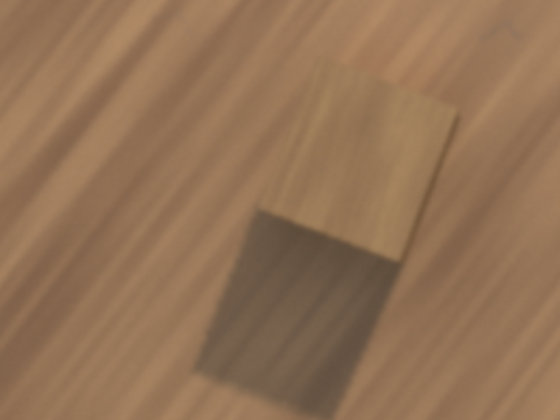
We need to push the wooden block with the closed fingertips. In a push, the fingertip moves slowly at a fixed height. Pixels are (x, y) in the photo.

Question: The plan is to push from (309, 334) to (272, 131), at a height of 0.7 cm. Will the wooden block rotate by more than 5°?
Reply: Yes
